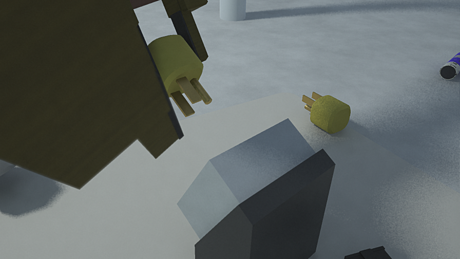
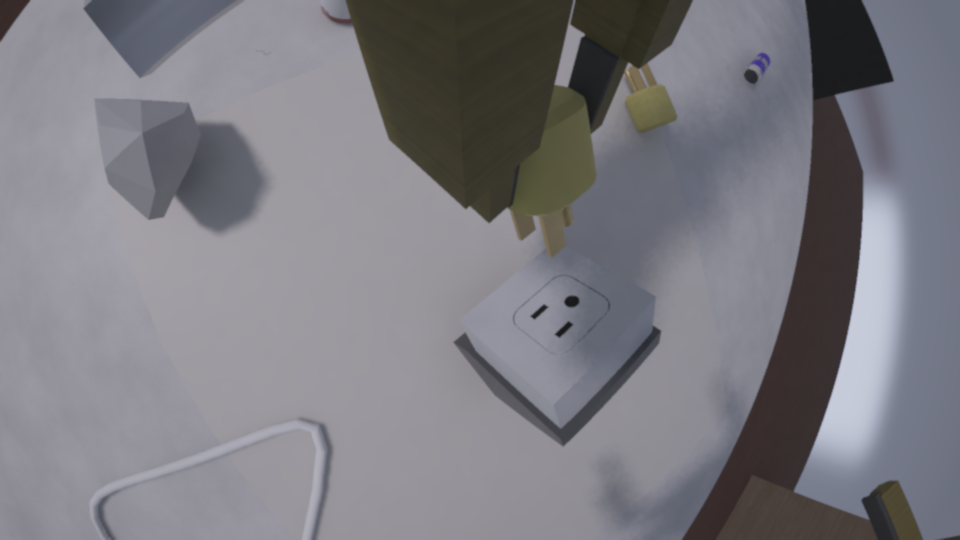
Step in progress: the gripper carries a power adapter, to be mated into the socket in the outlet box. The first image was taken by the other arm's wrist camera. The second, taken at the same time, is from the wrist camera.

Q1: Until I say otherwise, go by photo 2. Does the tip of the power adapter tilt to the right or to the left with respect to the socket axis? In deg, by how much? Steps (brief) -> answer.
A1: Tip at (553, 233)
20 mm back along its center line: (541, 178)
If it were straight, that would be at (541, 178)
The difference has a component of 0.2 px to the left
At about 3.69 px/mm, that's 0.2 / 3.69 = 0.1 mm
Its tail end leans asin(0.1 / 20) = 0° that way
Final answer: 0°

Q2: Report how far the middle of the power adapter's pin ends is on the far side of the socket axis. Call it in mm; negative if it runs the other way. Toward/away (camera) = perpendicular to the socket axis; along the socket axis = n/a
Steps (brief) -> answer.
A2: Photo 2: tip at (553, 233), socket at (561, 311)
Photo 1: tip at (201, 105), socket at (233, 159)
Let g be the gap along the axis, d the offset away from photo 2's camera, and s the offset to the right in photo 2
s ≈ 2.7 mm
In photo 2 it looks 23.3 mm out along the axis: 0.61 g + 0.79 d - 0.01 s = 23.3
In photo 1 it looks 34.8 mm out along the axis: 0.99 g - 0.17 d + 0.01 s = 34.8
Solving: g = 35.5 mm, d = 2.1 mm
Final answer: 2.1

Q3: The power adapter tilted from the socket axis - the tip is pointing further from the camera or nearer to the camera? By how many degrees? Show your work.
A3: If it were straight, the power adapter would be seen about 49° from end-on
It's seen about 50° from end-on
Its tail end leans 50 - 49 = 1° further from the camera, so its tip points nearer to the camera
Final answer: Nearer, 1°

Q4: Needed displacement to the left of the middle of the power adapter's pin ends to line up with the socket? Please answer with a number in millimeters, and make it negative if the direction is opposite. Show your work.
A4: Tip at (553, 233), socket at (561, 311)
Gap along the axis ≈ 35.6 mm
Pushed straight in, it lands at (567, 305)
Its miss has a component of 7.4 px to the right
Scale that way ≈ 2.71 px/mm
Offset = 7.4 / 2.71 = 2.7 mm
Final answer: 2.7

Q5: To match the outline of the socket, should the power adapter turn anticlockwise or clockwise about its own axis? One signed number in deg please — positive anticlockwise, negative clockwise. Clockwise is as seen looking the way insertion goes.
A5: 0
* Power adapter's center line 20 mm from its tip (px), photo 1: (181, 78)
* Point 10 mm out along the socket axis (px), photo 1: (223, 144)
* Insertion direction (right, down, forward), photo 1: [0.58, 0.78, -0.24]
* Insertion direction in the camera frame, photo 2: [0.28, 0.68, 0.68]
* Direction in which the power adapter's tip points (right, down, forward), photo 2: [0.29, 0.68, 0.67]
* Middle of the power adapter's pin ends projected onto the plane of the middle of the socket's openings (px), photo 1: (238, 156)
